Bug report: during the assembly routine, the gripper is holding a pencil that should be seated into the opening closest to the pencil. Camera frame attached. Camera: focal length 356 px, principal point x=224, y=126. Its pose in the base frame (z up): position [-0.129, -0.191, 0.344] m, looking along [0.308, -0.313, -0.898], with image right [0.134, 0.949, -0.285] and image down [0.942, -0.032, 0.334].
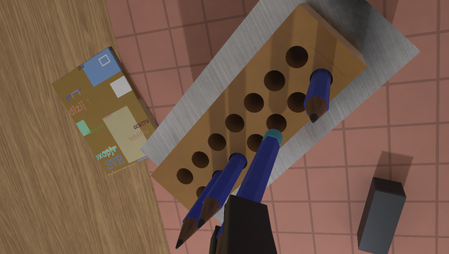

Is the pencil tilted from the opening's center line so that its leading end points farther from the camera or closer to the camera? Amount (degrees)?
closer, 1 degree

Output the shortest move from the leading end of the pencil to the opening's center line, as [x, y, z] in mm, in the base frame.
[-4.6, 0.6, 0.0]

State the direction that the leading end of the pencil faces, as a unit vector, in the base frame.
[-0.02, 0.00, -1.00]

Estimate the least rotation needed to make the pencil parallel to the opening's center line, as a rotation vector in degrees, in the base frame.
[0, -1, 0]

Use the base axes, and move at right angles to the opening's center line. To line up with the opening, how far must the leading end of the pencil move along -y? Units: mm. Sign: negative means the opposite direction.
-0.6

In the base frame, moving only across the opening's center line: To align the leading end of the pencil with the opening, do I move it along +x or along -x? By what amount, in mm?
-x, 4.6 mm

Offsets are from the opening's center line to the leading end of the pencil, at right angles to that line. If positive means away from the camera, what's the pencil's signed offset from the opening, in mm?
+4.4 mm

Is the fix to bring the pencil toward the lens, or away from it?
Toward the lens, 4.4 mm.
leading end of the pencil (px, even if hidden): x=273, y=136
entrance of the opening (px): x=276, y=123
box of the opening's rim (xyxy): [266, 113, 286, 133]
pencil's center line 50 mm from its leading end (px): x=254, y=184
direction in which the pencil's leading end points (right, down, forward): [0.28, -0.35, 0.89]
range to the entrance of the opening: 19.2 cm
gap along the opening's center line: 7.4 mm
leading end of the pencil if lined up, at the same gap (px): x=274, y=128
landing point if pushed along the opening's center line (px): x=275, y=131
